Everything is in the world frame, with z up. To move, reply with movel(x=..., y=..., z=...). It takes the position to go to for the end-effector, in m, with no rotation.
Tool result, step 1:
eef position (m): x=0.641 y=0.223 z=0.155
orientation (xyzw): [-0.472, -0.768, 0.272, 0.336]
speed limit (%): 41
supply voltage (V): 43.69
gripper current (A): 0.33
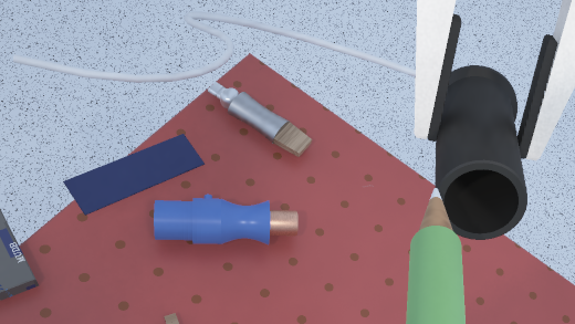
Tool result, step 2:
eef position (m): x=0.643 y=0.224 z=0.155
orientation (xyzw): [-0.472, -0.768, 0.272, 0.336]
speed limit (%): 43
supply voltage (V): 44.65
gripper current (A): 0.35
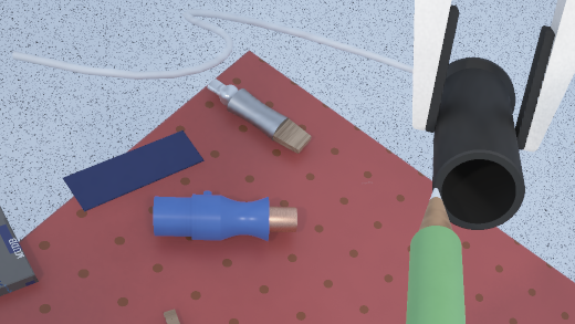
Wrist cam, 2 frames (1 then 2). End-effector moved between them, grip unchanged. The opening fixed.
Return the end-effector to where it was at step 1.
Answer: movel(x=0.641, y=0.223, z=0.155)
